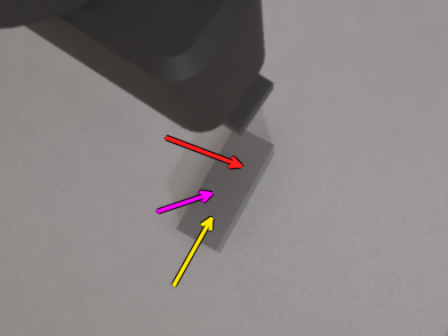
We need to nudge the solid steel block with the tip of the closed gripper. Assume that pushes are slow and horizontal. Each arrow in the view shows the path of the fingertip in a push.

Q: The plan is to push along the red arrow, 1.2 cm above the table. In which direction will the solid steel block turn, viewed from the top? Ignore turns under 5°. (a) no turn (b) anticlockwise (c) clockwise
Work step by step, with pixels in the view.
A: The push goes from (166, 137) to (240, 165).
In the view, it goes mostly right.
The center of mass is at (227, 189).
The push's line passes above the center of mass.
Pushing right, above the center of mass, turns it clockwise.
Answer: c
